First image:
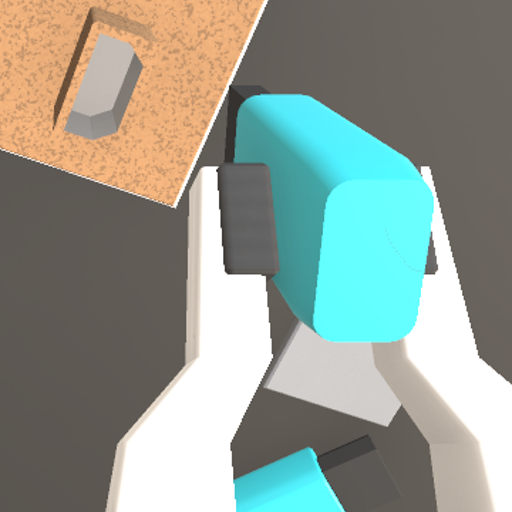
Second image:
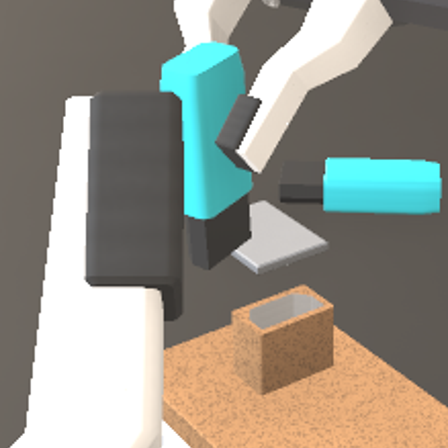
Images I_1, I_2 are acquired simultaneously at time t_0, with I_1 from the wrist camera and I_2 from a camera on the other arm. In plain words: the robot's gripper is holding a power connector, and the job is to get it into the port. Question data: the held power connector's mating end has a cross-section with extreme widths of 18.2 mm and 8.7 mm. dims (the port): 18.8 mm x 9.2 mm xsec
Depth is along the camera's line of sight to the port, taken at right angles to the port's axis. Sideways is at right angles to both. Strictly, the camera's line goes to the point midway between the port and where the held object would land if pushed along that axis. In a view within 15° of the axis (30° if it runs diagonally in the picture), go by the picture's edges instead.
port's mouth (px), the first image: x=105, y=91
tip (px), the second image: x=217, y=250
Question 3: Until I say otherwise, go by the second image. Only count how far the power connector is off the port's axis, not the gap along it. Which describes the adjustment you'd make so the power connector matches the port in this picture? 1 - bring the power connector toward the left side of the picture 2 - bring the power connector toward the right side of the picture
2
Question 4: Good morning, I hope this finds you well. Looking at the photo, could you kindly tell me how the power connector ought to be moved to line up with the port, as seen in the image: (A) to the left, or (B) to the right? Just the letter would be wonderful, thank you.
B
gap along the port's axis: 5.5 mm
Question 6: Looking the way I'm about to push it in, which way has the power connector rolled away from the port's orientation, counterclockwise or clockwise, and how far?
Counterclockwise, 19°.
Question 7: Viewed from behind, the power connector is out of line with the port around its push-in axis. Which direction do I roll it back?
Clockwise
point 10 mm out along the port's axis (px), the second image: x=282, y=273
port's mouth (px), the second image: x=282, y=309
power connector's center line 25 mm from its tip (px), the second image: x=209, y=164
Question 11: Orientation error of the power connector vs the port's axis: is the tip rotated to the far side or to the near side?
far side
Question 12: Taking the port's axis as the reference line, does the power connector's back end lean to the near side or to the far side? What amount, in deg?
2° to the near side
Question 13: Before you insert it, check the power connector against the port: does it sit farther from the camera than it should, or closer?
Farther
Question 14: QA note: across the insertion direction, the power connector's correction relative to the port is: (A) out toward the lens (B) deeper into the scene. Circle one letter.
A
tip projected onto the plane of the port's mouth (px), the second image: x=217, y=268
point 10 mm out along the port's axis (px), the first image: x=108, y=106
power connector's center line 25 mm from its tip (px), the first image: x=292, y=180
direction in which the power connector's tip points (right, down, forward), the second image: [0.08, 0.90, 0.43]
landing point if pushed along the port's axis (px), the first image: x=243, y=127
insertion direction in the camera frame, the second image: [0.03, 0.92, 0.40]
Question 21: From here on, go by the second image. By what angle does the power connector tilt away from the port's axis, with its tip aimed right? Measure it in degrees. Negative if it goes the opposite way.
3
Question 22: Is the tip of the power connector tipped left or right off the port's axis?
right
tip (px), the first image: x=250, y=136
